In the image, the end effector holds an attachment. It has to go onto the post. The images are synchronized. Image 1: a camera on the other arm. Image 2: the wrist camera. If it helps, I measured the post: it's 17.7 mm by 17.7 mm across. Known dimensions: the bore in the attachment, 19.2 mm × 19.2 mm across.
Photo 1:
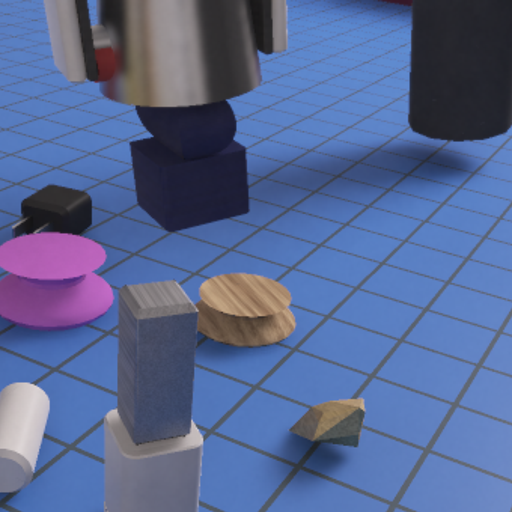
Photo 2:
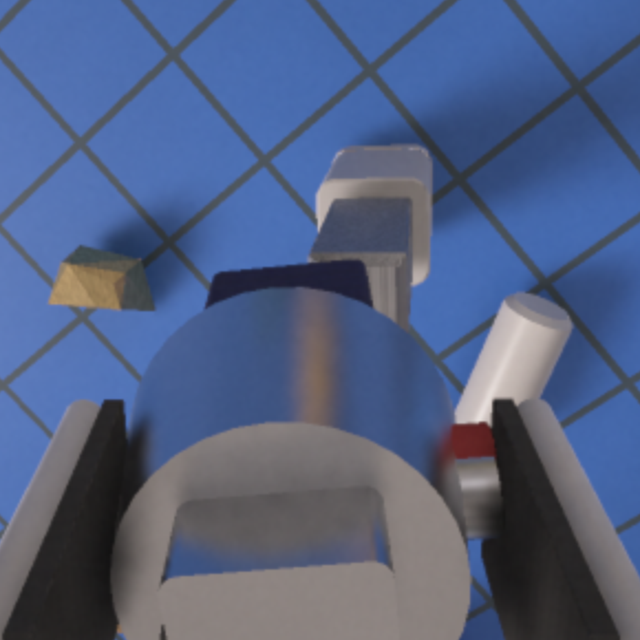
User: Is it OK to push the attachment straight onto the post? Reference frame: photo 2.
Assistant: No. Swing the attachment's back end 8° left, pivoting on its leading end. Twist it 3° clockwise, as seen from its back end. Shift the attachment 8.1 mm right and 2.3 mm to the far side. Then push it straight on.

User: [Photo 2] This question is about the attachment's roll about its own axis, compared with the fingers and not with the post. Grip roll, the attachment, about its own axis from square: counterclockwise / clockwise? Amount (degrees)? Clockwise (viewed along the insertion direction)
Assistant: 6° counterclockwise
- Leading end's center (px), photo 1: [192, 208]
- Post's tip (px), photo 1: [158, 294]
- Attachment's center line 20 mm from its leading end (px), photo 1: [185, 131]
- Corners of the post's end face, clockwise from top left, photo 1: [122, 284], [175, 278], [194, 303], [139, 310]
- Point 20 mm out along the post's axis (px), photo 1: [160, 226]
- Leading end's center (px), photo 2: [295, 335]
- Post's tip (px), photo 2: [357, 303]
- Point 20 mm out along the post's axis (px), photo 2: [346, 347]
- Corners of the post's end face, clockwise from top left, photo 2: [312, 262], [400, 261], [401, 344], [315, 343]
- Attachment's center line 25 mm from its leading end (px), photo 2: [293, 420]
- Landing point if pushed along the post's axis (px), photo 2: [317, 278]
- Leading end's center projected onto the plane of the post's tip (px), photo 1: [187, 298]

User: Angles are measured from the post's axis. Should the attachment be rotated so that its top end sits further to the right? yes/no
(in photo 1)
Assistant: yes

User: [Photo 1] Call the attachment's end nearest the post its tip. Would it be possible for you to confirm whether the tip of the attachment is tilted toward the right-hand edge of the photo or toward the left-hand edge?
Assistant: It is tilted toward the right-hand edge.
